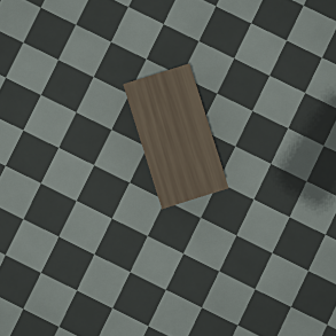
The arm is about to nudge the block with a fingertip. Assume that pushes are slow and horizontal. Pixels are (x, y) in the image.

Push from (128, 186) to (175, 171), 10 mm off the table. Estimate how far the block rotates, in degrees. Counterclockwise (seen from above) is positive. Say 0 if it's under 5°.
28

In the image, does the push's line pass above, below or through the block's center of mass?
Below it

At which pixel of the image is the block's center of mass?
(174, 135)
